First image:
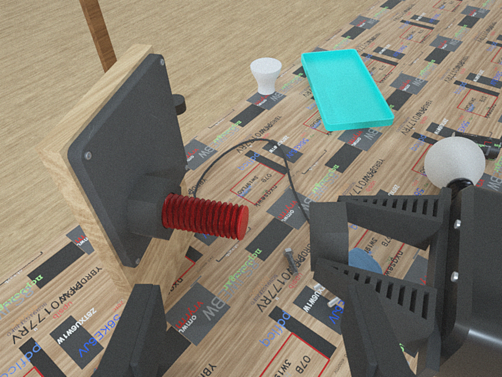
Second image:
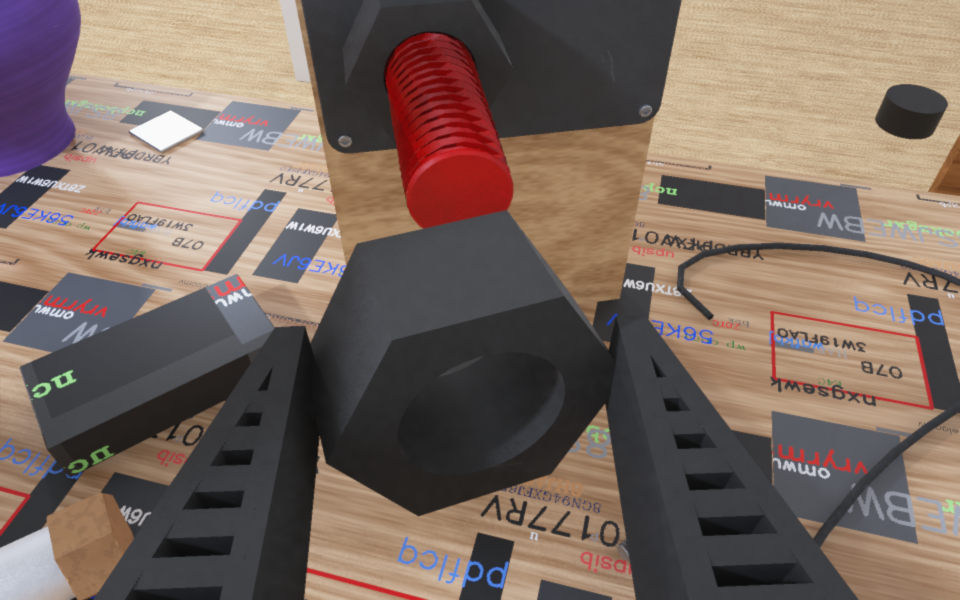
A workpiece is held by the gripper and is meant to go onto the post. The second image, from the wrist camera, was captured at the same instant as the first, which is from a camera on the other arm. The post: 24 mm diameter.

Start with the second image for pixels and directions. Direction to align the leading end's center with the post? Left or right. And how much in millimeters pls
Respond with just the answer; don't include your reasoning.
right, 8 mm

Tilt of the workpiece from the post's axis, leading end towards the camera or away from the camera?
away

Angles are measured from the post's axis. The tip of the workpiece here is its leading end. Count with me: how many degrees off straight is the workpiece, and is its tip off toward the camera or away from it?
2.9 degrees, away from the camera.

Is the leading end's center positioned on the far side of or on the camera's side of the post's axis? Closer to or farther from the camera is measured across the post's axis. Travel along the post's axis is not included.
camera's side
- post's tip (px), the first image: x=244, y=223
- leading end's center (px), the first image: x=309, y=237
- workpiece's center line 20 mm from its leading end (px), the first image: x=344, y=237
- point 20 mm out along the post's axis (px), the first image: x=274, y=228
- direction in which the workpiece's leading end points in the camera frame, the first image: [-0.99, 0.02, 0.14]
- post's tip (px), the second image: x=461, y=198
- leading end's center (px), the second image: x=441, y=323
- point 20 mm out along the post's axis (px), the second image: x=477, y=261
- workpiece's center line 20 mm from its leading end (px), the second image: x=482, y=415
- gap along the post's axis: 43 mm
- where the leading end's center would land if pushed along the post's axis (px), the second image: x=412, y=166
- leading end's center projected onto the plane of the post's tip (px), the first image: x=239, y=225

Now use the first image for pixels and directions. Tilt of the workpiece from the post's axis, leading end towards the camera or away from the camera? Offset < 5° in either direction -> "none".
none

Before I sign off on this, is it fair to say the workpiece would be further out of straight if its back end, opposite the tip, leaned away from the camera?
Yes
